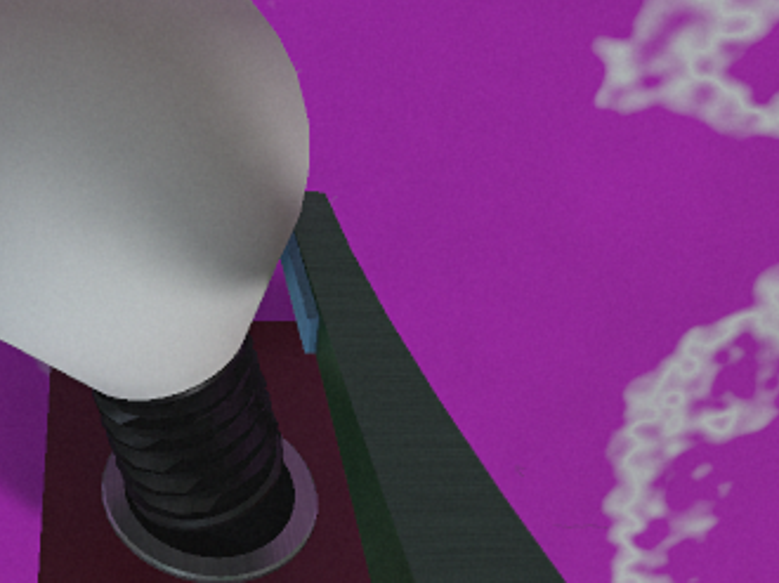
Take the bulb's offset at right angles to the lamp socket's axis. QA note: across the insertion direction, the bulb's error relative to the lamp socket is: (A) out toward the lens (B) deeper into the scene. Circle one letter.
A
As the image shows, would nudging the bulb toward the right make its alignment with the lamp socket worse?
No
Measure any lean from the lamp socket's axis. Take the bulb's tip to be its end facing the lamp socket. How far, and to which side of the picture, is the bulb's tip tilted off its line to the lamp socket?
17° to the right
